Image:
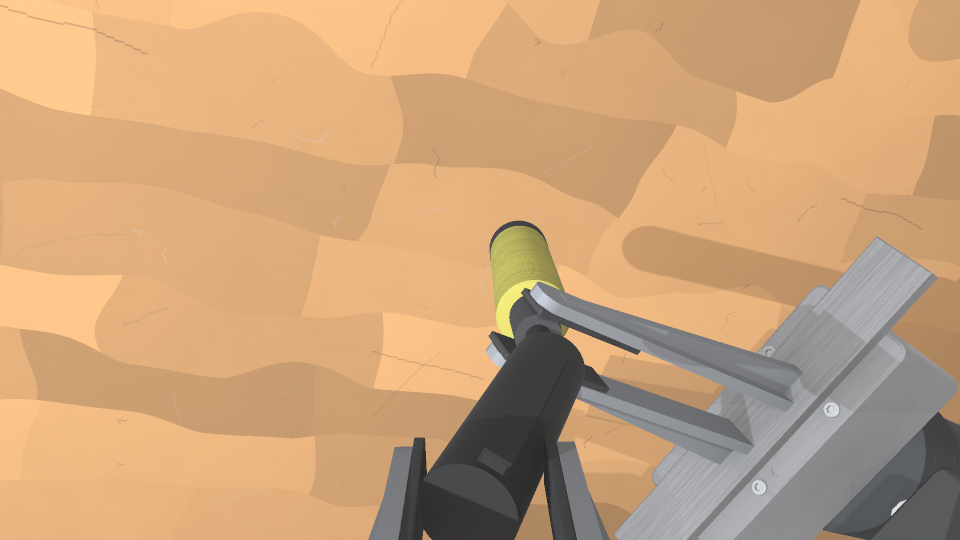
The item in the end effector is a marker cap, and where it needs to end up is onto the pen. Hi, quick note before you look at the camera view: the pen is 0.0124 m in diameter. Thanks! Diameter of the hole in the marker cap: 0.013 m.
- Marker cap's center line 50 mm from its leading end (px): [472, 500]
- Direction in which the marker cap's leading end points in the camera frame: [0.30, -0.27, 0.92]
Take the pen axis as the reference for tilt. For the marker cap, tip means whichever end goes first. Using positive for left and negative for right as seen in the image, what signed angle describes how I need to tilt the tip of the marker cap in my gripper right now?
17.4°
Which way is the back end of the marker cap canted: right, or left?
It's canted left.
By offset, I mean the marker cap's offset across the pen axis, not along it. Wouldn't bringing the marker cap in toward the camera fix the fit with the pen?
No
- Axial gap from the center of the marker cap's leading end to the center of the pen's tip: 15.5 mm
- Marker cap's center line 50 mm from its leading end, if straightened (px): [580, 504]
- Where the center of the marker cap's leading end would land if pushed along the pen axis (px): [541, 339]
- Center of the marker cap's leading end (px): [548, 367]
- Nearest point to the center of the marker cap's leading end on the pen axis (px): [548, 380]
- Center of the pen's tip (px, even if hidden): [541, 352]
